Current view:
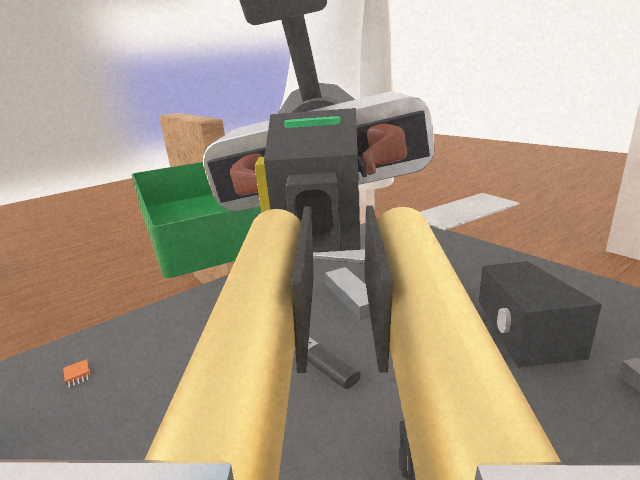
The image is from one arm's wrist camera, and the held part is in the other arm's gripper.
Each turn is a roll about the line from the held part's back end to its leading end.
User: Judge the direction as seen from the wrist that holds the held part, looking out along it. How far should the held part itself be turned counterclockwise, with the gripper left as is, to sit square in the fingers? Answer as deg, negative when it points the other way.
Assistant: -9

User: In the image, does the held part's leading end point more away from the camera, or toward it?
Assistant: Toward

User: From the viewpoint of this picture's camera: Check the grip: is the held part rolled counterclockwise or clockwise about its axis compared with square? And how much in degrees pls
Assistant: Clockwise, 9 deg
